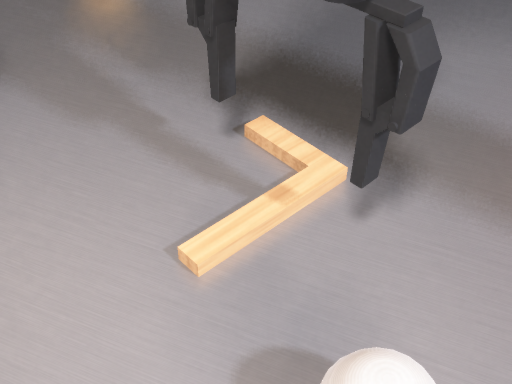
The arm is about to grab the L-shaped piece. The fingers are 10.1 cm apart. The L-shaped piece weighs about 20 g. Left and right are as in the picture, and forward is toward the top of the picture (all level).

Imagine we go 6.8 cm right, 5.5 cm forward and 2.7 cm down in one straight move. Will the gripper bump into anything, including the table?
No.
